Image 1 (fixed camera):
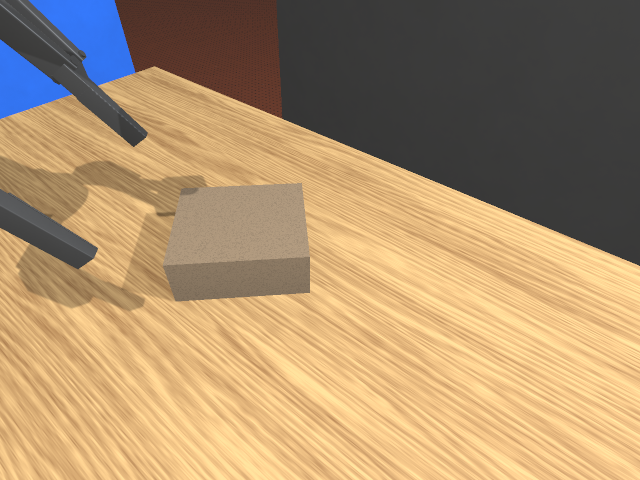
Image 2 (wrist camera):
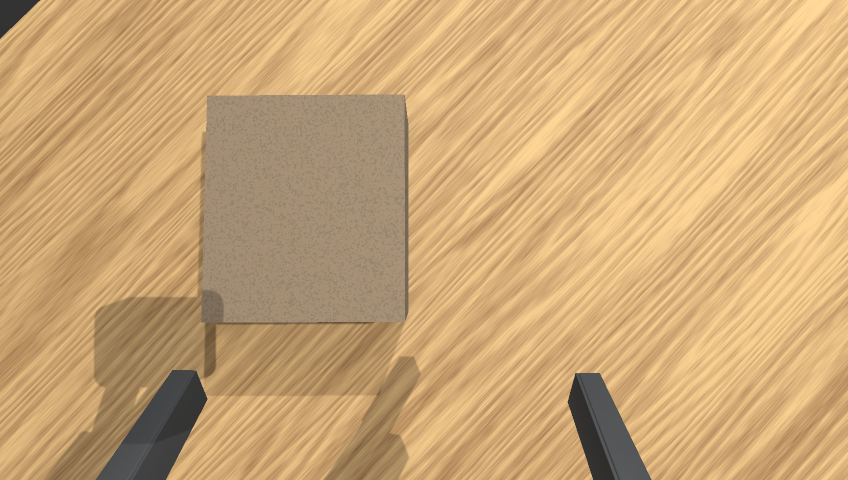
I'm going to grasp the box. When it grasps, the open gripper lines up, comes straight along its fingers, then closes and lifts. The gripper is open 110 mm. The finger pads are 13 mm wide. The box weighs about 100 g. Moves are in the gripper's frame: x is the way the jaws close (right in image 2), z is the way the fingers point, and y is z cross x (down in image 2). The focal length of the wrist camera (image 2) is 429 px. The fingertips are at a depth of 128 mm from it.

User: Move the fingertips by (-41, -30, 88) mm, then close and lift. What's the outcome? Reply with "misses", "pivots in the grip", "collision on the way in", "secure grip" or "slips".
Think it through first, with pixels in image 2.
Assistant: Open fingertips: (179, 174) and (430, 175)
Their height above the table: 52 mm
Way in: clear.
Between the pads: nothing. They close 9 mm short of it.
Answer: misses
